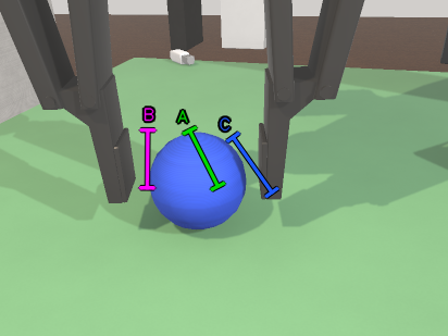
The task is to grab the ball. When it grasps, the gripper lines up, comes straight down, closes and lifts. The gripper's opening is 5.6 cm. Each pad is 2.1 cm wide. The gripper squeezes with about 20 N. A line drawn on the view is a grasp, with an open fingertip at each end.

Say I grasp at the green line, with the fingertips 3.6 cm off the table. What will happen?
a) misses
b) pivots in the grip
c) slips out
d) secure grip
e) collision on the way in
c
